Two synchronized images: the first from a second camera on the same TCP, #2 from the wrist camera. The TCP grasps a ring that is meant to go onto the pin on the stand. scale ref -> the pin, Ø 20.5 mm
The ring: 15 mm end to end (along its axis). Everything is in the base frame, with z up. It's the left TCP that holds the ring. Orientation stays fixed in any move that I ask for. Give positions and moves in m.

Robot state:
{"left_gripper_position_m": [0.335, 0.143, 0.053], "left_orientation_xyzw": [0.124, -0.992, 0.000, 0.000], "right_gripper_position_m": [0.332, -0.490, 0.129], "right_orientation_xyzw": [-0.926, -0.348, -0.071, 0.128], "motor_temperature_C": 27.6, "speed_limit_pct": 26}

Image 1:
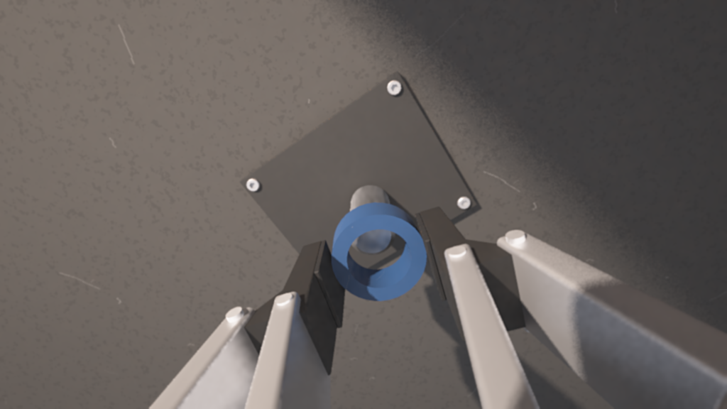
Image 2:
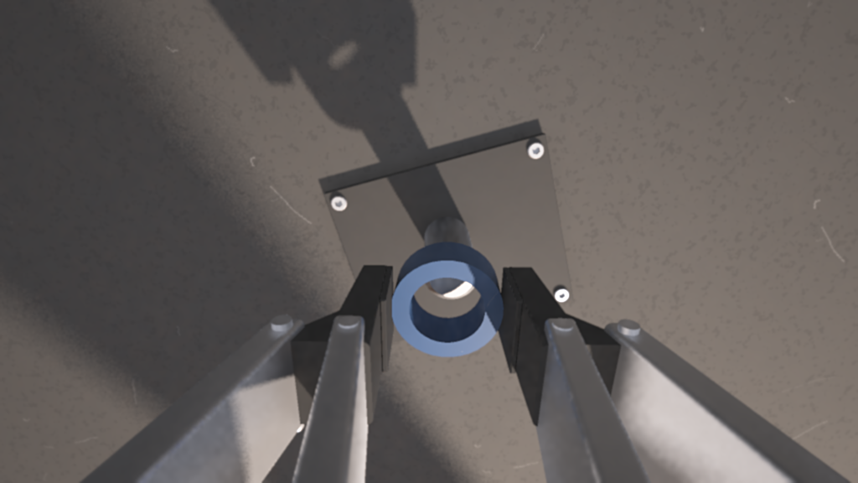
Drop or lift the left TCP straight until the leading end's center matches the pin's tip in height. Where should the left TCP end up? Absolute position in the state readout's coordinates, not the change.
[0.335, 0.143, 0.044]
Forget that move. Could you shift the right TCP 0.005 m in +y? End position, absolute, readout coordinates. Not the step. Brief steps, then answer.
Now at [0.332, -0.490, 0.129]
Move by [0.000, 0.005, 0.000]
x: 0.332 + 0.000 = 0.332
y: -0.490 + 0.005 = -0.485
z: 0.129 + 0.000 = 0.129
Answer: [0.332, -0.485, 0.129]
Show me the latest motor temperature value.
27.6 C
